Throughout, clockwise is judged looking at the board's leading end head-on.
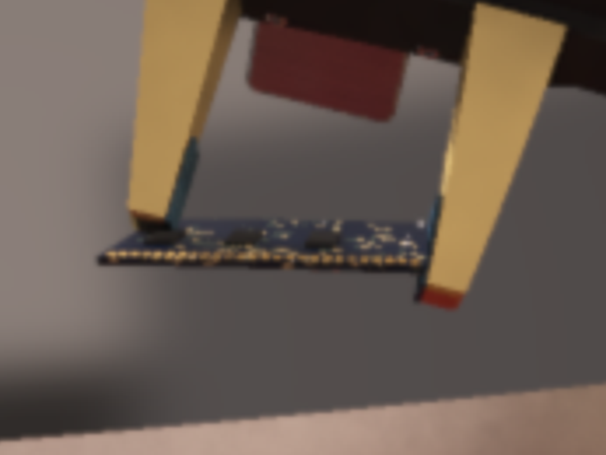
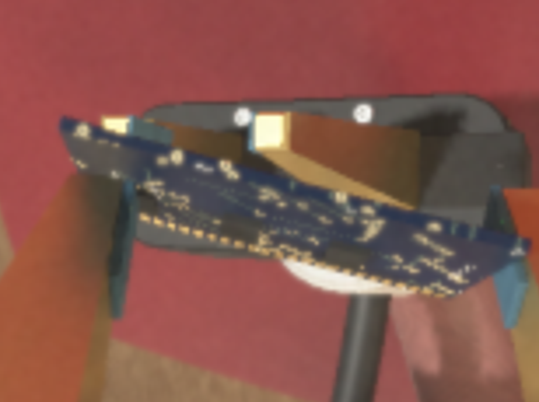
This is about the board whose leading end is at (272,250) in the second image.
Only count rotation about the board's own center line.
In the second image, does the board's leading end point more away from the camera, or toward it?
away

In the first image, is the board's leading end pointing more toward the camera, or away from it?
toward

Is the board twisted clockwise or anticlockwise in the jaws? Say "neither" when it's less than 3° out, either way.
anticlockwise

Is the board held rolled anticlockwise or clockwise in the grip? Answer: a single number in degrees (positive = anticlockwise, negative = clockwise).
+13
